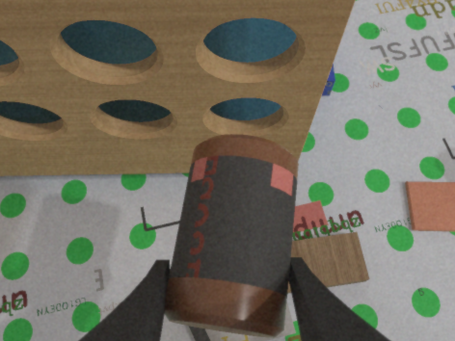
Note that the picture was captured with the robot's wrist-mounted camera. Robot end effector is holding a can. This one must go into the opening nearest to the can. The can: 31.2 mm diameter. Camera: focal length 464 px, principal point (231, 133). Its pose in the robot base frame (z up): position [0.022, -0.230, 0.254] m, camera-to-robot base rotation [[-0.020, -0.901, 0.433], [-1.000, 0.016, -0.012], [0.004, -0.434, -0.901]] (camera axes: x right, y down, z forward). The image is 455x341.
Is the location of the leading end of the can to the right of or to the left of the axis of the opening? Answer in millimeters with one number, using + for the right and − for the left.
-2.5
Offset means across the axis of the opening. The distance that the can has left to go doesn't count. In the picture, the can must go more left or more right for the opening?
More right
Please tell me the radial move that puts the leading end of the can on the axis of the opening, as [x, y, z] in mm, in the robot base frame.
[0.0, -2.6, -0.7]
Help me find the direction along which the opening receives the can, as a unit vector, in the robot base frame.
[1.00, 0.00, 0.00]
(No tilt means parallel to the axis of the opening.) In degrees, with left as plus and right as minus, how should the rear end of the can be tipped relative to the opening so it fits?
-9°
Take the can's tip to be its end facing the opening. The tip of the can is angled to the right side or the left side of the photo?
It is angled to the right side.
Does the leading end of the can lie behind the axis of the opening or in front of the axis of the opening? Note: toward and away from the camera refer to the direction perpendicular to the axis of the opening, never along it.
In front
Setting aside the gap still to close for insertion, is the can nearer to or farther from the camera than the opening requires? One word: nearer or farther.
nearer
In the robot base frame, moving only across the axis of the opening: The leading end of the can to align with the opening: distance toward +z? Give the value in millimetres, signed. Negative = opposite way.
-0.7
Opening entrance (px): (250, 53)
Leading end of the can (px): (246, 154)
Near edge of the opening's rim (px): (249, 22)
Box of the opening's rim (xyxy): [201, 22, 299, 79]
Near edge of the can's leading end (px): (245, 134)
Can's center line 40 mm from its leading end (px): (226, 294)
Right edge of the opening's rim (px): (299, 51)
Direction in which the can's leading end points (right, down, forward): [0.14, -0.89, 0.42]
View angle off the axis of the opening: 55°
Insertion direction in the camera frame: [-0.02, -0.90, 0.43]
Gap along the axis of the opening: 36.6 mm
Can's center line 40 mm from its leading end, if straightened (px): (251, 296)
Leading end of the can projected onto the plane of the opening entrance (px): (242, 52)
